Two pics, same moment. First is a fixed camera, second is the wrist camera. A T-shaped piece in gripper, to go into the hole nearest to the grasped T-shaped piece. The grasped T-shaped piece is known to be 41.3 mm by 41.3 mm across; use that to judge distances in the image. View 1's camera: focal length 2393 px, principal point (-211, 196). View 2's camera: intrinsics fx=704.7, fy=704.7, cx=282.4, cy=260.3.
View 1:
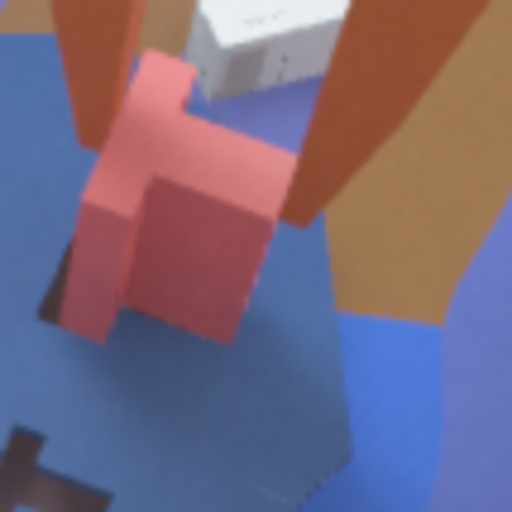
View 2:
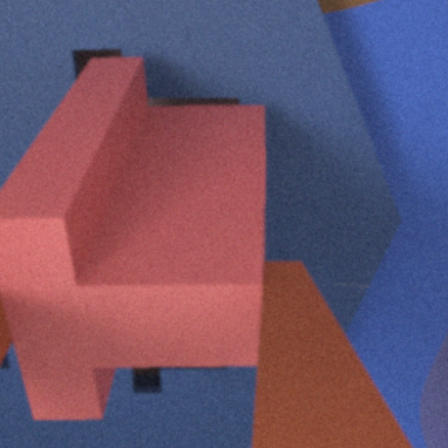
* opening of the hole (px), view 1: (139, 283)
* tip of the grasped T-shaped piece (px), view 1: (164, 287)
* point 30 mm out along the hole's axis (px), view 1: (154, 217)
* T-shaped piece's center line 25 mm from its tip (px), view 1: (175, 248)
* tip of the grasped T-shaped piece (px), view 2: (184, 137)
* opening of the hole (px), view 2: (160, 131)
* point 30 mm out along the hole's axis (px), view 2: (136, 160)
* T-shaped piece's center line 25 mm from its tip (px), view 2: (173, 181)
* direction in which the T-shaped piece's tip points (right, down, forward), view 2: [-0.02, -0.54, 0.84]
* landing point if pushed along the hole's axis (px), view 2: (186, 134)
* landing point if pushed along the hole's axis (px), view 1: (162, 294)
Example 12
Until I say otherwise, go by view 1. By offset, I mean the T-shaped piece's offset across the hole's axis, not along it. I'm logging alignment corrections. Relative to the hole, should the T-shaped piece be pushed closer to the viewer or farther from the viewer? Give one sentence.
It should be pushed farther from the viewer.
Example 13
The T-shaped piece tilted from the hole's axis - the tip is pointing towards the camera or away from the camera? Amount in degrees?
10 deg away
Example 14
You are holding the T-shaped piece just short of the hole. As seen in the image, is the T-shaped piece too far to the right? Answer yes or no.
Yes
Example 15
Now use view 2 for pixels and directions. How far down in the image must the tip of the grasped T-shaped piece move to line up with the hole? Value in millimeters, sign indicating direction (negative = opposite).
-0.7
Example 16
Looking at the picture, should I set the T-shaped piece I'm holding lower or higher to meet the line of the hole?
higher
